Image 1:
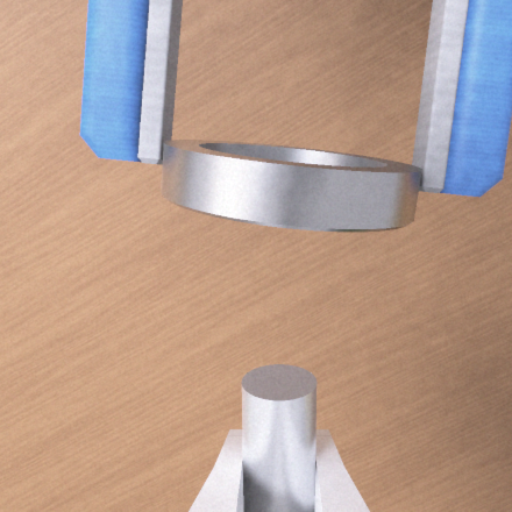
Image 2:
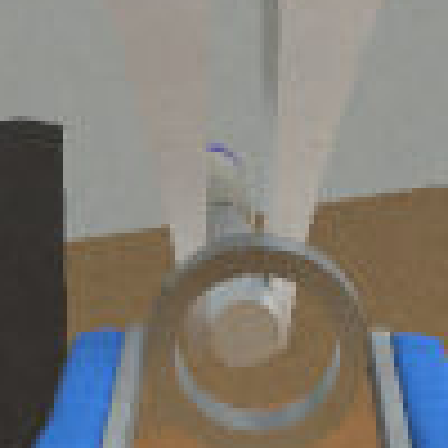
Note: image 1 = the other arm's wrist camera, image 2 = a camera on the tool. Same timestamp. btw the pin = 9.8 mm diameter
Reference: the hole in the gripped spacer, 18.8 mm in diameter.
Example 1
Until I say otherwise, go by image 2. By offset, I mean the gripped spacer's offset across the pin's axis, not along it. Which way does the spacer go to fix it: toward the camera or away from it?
Away from the camera, 10 mm.
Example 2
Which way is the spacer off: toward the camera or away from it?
Toward the camera, 10 mm.
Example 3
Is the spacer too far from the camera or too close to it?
Too close to the camera, by 10 mm.
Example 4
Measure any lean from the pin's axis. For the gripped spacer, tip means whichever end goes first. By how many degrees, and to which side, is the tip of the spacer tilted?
5.9° to the right
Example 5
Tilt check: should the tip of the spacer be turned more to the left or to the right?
left
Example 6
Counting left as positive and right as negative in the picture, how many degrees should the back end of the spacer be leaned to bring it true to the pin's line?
-5.9°
